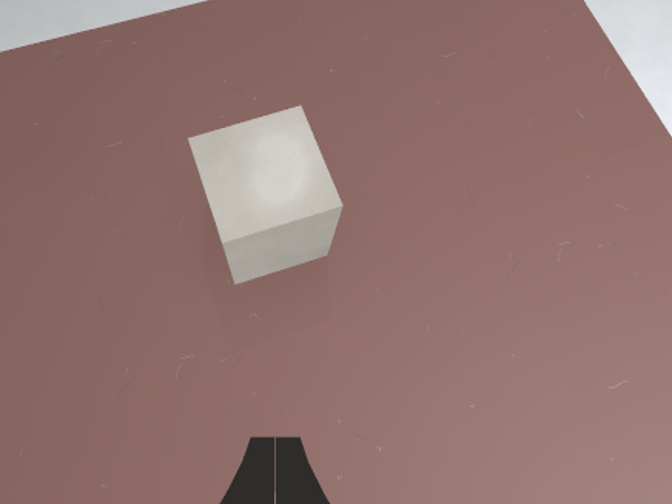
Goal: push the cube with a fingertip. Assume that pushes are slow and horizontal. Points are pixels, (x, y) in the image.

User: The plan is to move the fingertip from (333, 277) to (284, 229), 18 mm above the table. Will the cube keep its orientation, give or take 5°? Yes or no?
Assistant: Yes
